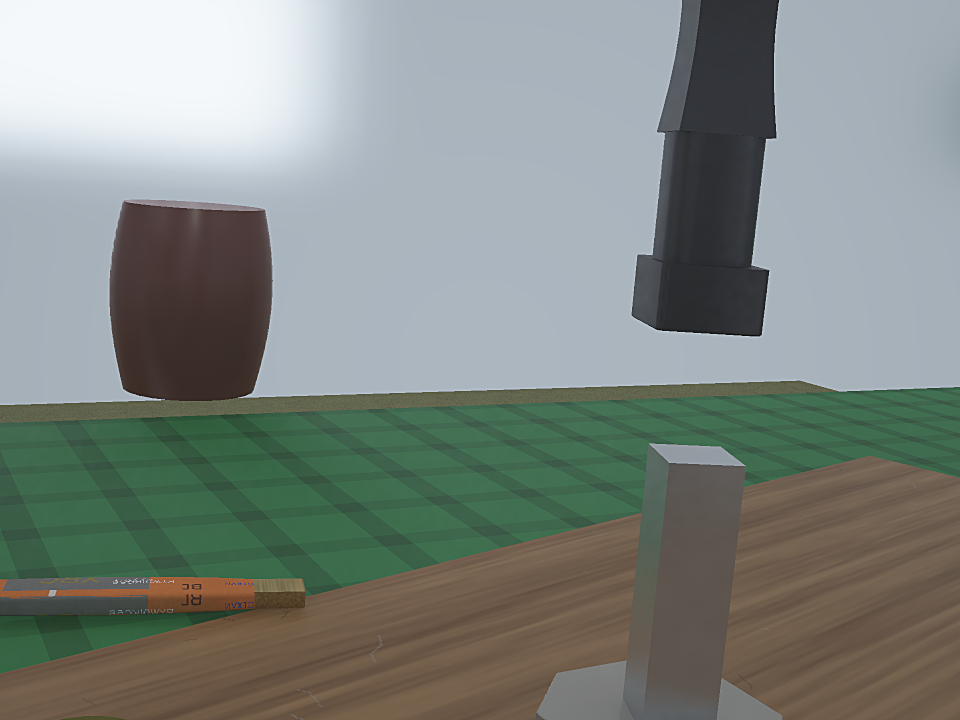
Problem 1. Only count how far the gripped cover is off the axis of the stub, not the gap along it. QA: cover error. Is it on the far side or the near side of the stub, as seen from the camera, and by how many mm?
Far side, 1.3 mm
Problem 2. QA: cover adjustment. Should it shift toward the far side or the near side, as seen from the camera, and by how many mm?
Near side, 1.3 mm
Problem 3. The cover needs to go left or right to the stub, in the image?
Right
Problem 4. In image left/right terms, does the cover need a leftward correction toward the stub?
No
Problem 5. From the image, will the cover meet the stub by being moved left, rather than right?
No
